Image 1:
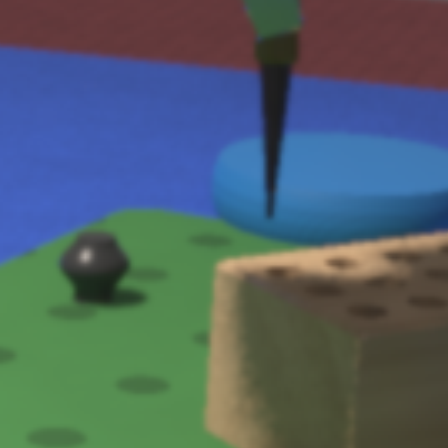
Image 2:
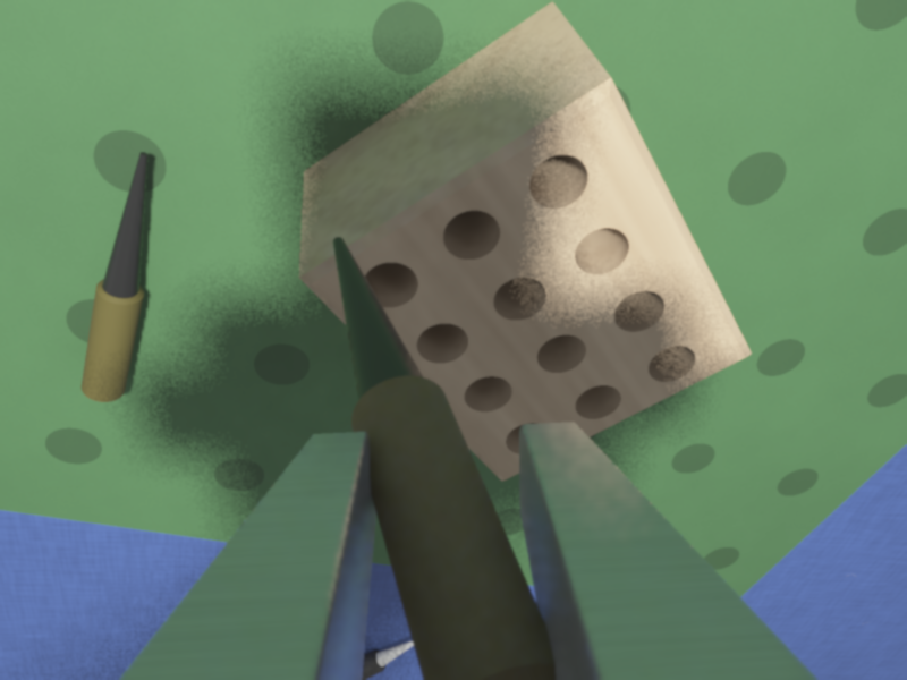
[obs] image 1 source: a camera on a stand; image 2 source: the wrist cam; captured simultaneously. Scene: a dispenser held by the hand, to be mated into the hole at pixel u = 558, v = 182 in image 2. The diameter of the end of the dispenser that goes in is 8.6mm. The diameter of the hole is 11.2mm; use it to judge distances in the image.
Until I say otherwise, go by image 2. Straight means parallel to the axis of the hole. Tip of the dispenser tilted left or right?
Left
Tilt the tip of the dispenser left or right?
Right
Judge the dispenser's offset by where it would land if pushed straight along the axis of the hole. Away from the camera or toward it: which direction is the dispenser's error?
Toward the camera.
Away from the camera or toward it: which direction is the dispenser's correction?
Away from the camera.
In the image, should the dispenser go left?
No
